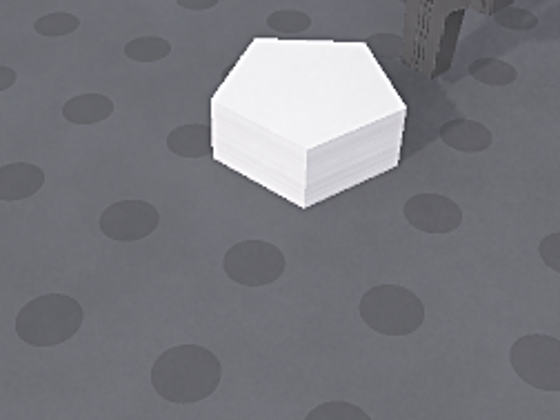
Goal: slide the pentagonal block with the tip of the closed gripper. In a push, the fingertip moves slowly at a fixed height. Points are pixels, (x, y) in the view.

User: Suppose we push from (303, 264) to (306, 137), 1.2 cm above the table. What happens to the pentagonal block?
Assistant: It slides along with almost no turn.
